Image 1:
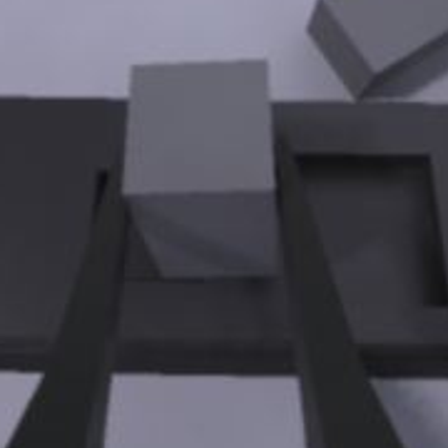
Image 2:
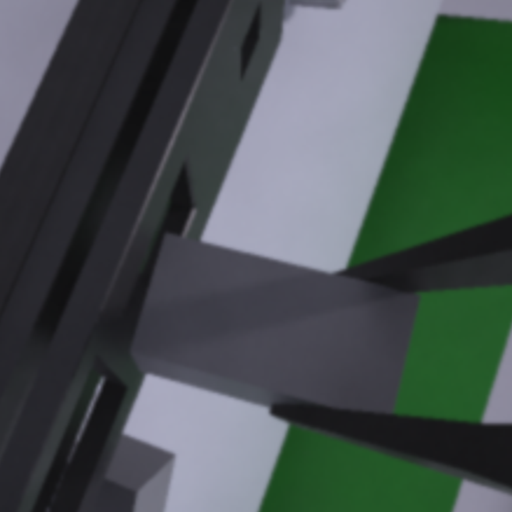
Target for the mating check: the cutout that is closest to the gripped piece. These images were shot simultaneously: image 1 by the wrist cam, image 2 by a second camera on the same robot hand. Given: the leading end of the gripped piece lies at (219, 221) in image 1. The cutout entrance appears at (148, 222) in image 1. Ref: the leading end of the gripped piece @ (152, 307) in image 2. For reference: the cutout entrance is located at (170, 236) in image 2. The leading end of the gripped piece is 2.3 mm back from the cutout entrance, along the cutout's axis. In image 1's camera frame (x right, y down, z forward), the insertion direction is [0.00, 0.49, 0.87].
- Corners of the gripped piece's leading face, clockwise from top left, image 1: (167, 172), (270, 169), (276, 275), (163, 277)
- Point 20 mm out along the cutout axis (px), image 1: (142, 196)
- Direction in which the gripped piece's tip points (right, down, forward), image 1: [0.09, 0.55, 0.83]
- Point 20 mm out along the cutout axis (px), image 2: (256, 263)
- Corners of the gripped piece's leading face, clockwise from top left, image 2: (165, 232), (170, 271), (140, 371), (129, 351)
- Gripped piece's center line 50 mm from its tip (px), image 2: (384, 368)
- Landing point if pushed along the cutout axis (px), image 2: (142, 303)
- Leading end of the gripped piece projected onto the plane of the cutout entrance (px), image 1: (218, 224)
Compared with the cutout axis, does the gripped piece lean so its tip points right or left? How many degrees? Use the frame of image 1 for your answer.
Right, 4.9°
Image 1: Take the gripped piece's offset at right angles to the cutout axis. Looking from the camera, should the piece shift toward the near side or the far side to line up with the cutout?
Far side
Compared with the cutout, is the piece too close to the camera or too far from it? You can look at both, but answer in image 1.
Too close
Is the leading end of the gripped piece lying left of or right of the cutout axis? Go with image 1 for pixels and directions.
Right
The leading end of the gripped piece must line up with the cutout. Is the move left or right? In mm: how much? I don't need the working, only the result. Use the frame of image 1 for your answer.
Left, 16.7 mm
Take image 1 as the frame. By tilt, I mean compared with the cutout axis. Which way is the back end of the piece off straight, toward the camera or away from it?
Away from the camera, by 4.8°.
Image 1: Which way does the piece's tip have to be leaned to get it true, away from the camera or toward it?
Away
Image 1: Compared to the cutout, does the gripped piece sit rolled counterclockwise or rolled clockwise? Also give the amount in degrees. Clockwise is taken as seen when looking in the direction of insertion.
Counterclockwise, 0.9°
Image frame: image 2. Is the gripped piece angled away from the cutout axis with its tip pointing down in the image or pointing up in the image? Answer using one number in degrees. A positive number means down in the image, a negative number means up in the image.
+3.9
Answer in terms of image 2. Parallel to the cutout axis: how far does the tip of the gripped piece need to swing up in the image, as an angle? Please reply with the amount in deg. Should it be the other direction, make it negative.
+3.9
